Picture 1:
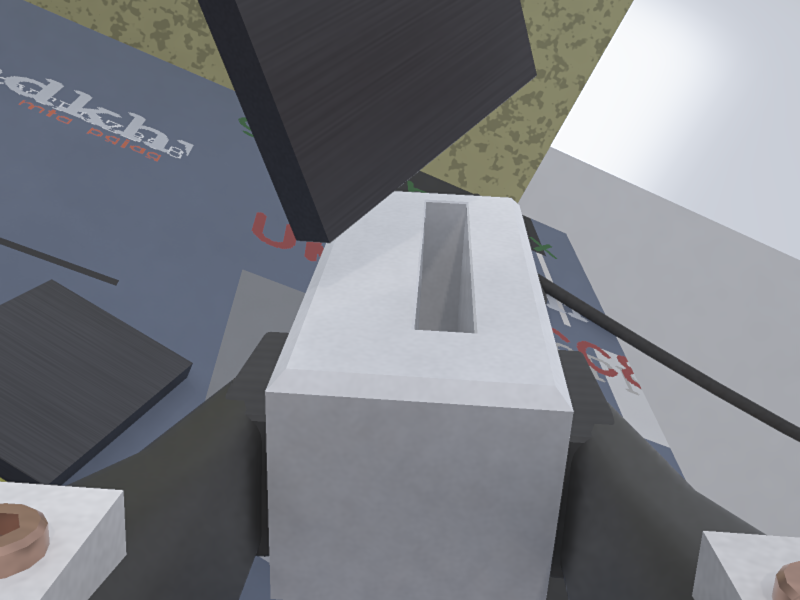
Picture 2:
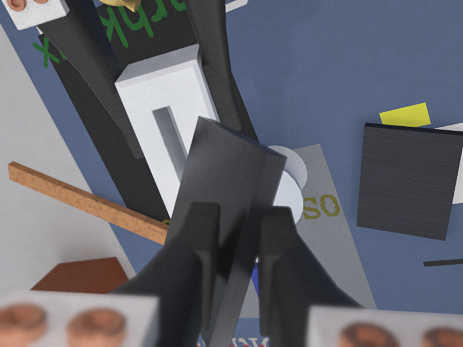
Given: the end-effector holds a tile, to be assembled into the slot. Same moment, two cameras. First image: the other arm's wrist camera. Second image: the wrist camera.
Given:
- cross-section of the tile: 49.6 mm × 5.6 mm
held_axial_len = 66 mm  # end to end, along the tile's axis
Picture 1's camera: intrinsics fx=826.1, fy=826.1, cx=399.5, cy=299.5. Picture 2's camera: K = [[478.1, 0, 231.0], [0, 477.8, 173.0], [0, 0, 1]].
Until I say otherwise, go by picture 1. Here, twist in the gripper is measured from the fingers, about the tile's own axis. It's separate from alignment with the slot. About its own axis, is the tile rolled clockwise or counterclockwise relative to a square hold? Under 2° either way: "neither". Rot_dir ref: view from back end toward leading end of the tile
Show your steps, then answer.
Across its leading end, its midline runs from (415, 149) to (447, 148)
Square in the fingers, that would run from (412, 151) to (450, 146)
So it's rolled about 14° clockwise
Answer: clockwise
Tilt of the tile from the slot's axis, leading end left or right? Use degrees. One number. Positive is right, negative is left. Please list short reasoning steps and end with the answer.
Leading end at (431, 149)
10 mm back along its center line: (409, 78)
If it were straight, that would be at (435, 73)
The difference has a component of 25.3 px left
At about 7.73 px/mm, that's 25.3 / 7.73 = 3.3 mm
Its back end leans asin(3.3 / 10) = 19° that way, so its leading end points right
Answer: 19
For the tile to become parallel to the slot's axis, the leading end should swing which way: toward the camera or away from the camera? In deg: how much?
8° toward
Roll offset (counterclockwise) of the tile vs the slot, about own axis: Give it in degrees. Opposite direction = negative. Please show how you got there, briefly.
Across its leading end, its midline runs from (415, 149) to (447, 148)
Matched to the slot, that would run from (411, 154) to (451, 143)
So it's rolled about 35° clockwise
Answer: -35
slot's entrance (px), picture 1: (445, 253)
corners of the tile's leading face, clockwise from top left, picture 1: (296, 241), (505, 79), (537, 76), (330, 244)
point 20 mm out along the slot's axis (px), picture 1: (455, 110)
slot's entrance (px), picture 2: (183, 168)
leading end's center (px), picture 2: (187, 184)
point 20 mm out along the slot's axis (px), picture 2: (179, 193)
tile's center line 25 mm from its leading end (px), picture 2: (204, 204)
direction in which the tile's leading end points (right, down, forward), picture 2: [-0.29, -0.24, 0.93]
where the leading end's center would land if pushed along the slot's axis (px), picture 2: (190, 166)
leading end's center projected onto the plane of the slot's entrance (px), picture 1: (425, 252)
